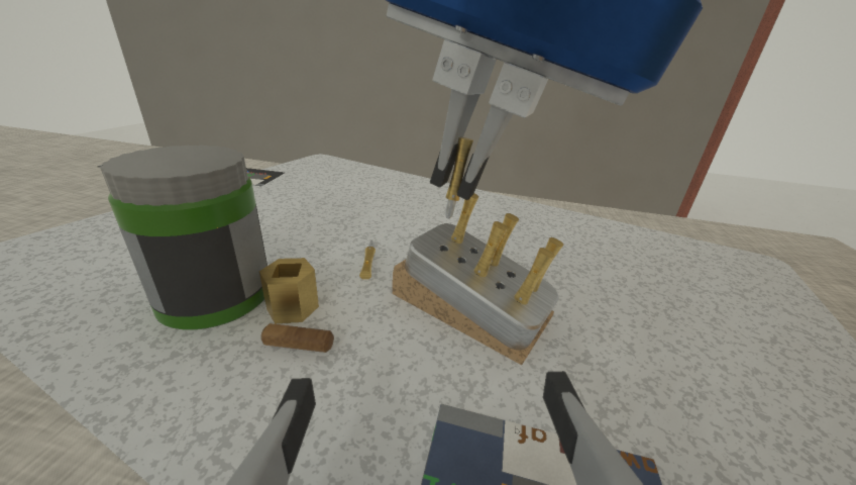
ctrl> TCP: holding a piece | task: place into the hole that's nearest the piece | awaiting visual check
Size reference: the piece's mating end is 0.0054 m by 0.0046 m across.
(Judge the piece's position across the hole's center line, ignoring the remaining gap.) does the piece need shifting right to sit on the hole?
yes

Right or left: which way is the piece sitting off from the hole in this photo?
left

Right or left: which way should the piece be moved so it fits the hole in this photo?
right

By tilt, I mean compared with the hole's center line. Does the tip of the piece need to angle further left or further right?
Further left

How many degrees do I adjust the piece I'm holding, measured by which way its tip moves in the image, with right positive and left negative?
-5°

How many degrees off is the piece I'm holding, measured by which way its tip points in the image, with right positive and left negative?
5°

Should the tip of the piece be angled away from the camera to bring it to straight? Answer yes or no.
yes

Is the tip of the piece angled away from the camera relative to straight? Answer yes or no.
no
